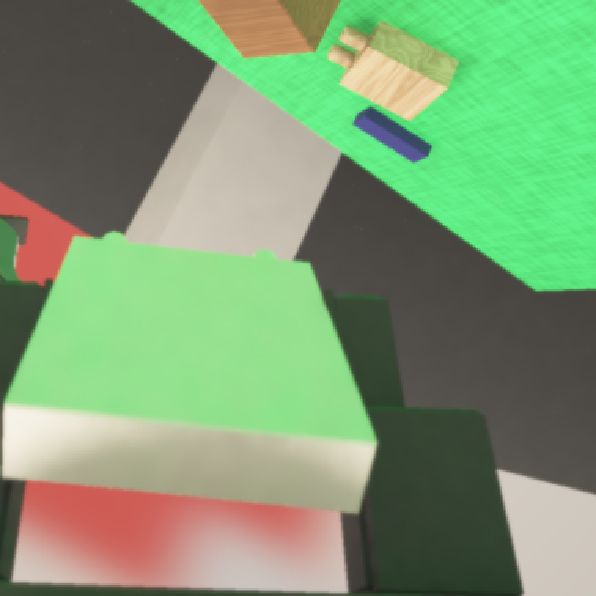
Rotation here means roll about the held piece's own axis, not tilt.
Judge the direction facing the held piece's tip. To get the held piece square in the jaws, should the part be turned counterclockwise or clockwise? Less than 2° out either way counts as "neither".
clockwise

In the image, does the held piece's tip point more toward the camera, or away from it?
away
